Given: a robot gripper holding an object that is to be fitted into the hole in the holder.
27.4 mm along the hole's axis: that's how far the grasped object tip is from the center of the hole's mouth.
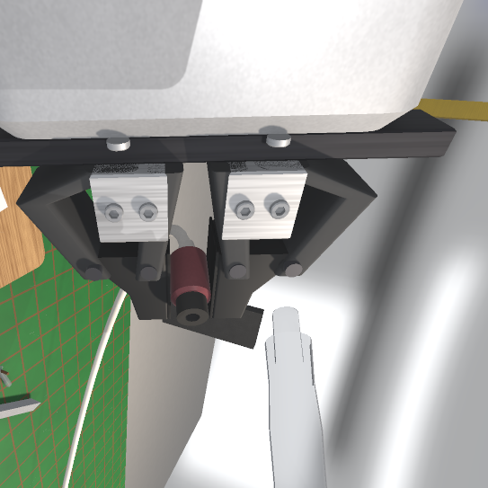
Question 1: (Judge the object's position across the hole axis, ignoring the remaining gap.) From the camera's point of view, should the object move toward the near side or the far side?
Toward the far side.
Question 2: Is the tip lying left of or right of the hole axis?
Right
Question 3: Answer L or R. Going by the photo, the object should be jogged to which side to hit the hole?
L
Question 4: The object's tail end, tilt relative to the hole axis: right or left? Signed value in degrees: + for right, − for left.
-8
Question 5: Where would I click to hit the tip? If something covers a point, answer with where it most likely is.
x=285, y=312
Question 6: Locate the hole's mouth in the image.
x=192, y=317
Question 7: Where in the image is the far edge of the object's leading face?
x=284, y=319
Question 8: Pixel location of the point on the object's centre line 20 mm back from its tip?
x=296, y=448
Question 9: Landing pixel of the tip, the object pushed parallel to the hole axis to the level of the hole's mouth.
x=255, y=195
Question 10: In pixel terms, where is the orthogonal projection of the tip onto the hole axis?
x=200, y=407
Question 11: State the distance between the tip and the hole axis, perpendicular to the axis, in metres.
0.044 m
